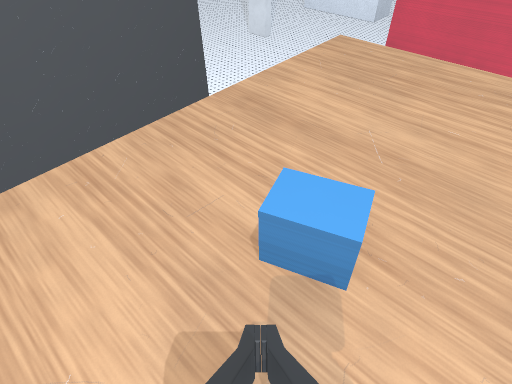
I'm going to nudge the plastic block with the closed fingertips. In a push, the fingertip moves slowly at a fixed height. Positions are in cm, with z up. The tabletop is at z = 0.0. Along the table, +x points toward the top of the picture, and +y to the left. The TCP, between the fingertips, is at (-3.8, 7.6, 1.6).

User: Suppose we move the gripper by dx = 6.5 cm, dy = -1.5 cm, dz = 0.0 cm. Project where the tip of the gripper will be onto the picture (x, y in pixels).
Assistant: (285, 220)

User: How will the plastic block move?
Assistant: It slides, and turns clockwise by about 40° (seen from above).

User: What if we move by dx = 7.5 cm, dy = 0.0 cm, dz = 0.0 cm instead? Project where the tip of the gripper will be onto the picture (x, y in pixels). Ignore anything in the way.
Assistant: (259, 207)

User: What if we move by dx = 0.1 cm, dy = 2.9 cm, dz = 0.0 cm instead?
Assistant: (190, 337)

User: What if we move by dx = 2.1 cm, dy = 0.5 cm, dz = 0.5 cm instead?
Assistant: (250, 286)
